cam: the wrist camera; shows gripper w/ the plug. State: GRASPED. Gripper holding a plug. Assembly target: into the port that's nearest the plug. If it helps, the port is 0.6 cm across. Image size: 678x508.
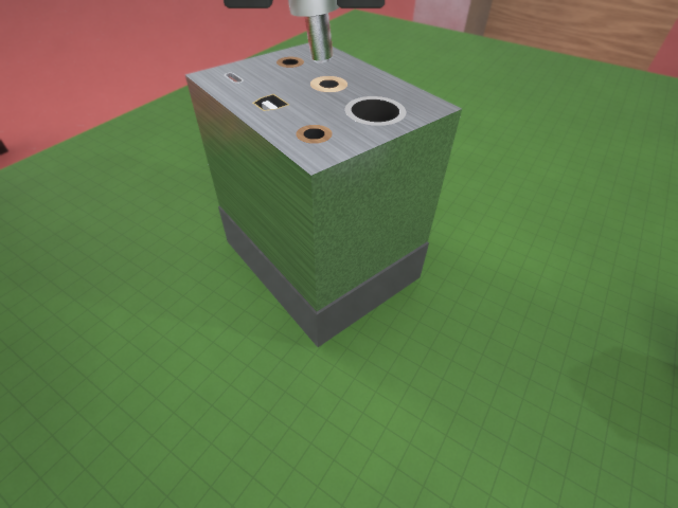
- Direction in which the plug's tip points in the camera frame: [0.12, 0.70, 0.70]
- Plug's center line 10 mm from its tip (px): (316, 13)

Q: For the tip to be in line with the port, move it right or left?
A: Left

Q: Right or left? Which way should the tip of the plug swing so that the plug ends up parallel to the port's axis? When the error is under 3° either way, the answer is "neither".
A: Left
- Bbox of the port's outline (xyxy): [303, 128, 324, 139]
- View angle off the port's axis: 60°
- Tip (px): (322, 60)
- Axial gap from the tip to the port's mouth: 19.4 mm
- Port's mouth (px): (314, 133)

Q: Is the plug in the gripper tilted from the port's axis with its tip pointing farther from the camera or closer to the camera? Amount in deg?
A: Closer, 2°
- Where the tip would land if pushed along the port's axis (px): (323, 132)
